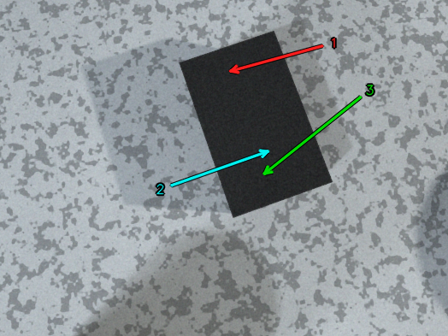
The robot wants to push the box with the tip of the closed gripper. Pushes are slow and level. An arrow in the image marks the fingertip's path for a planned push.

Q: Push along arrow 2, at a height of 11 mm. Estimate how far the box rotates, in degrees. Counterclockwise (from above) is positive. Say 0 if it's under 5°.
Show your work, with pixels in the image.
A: The push goes from [171, 185] to [267, 151].
In the image, it goes mostly right.
The center of mass is at [251, 128].
The push's line passes below the center of mass.
Pushing right, below the center of mass, turns it counterclockwise.
Answer: 35
